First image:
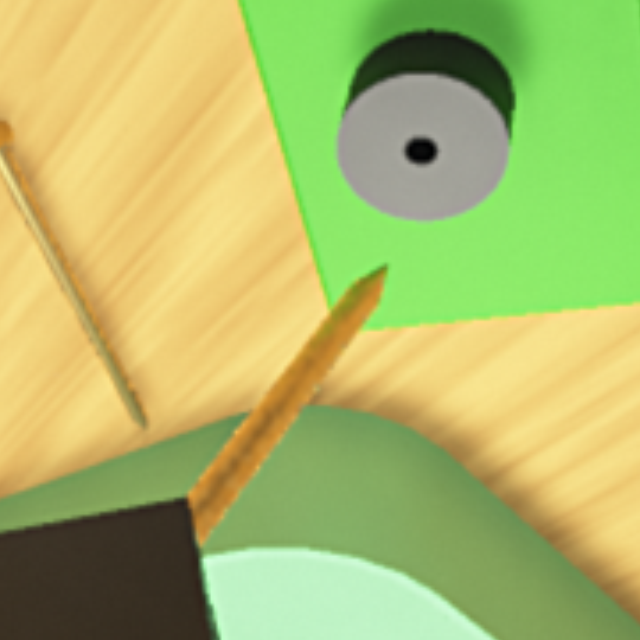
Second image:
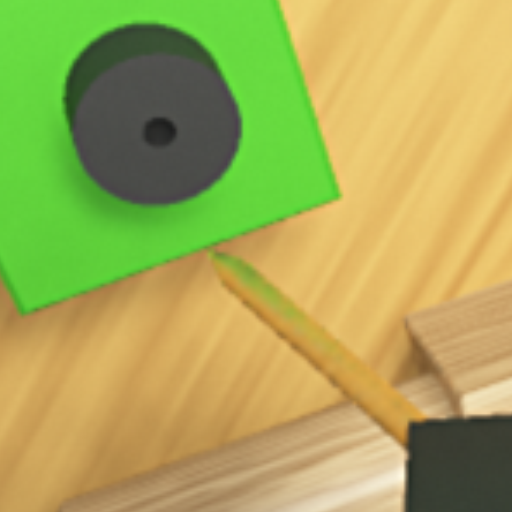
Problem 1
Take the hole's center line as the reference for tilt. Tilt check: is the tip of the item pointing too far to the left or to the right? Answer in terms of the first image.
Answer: right
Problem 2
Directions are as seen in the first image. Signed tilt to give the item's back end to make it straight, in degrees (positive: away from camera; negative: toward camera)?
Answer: -2°
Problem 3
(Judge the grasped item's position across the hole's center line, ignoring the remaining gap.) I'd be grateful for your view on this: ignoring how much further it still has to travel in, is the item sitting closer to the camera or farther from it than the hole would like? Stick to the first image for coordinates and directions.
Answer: closer
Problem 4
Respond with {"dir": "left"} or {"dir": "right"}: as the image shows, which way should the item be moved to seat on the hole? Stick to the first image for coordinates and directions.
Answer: {"dir": "right"}
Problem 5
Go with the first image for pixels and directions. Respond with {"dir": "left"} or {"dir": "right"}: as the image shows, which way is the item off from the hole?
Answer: {"dir": "left"}
